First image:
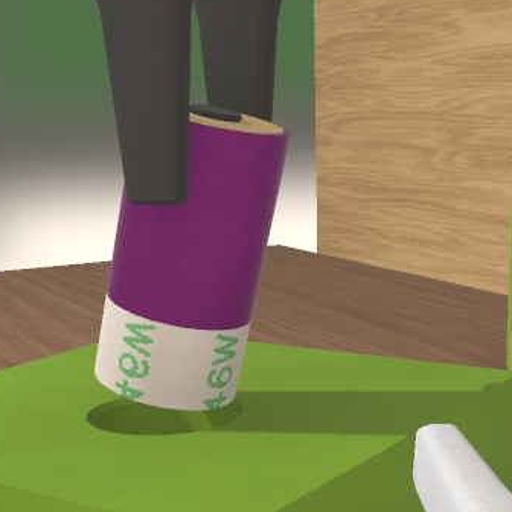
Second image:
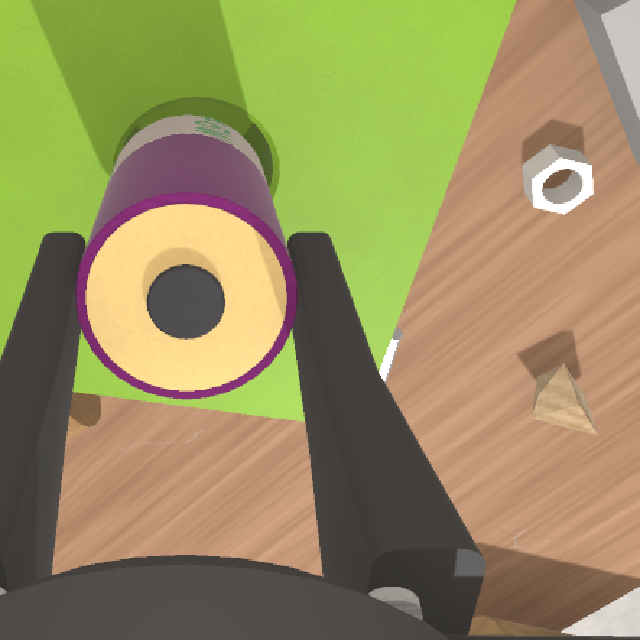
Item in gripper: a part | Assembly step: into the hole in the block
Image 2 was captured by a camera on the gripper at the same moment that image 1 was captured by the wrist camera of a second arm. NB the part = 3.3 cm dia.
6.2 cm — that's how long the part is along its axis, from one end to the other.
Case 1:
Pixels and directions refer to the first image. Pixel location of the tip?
(165, 382)
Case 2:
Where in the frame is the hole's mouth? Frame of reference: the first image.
(165, 412)
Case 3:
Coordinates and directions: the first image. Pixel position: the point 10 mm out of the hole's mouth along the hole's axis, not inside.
(162, 370)
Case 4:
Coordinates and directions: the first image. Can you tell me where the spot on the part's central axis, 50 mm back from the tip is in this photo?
(204, 168)
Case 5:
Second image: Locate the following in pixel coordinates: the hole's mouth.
(195, 174)
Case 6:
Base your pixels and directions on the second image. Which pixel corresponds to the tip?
(187, 191)
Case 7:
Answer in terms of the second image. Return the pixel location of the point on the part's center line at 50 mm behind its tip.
(186, 274)
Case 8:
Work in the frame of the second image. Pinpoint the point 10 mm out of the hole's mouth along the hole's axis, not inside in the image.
(196, 197)
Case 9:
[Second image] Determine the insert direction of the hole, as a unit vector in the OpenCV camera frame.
[0.02, -0.53, 0.85]
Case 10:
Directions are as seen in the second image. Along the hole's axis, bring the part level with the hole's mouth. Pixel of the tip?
(187, 176)
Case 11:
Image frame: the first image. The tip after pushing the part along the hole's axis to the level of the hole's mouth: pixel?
(166, 410)
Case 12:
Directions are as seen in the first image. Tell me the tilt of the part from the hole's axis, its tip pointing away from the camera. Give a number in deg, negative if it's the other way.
7
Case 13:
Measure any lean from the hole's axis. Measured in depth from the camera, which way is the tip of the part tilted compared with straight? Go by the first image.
Away from the camera
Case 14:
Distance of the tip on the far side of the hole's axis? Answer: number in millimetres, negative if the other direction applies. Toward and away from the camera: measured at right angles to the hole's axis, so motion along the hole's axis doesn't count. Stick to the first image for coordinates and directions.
2
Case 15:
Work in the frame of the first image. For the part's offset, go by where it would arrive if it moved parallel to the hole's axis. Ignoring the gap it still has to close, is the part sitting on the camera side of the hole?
No
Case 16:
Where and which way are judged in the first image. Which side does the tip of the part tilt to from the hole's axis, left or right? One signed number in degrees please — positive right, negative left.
-13
